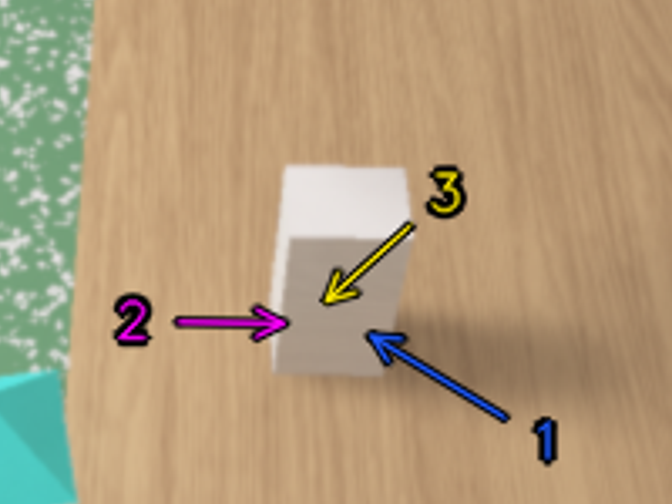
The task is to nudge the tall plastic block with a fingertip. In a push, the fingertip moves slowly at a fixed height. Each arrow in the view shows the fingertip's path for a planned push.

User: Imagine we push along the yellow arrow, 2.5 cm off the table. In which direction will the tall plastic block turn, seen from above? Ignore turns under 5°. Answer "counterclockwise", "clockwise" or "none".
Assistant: clockwise
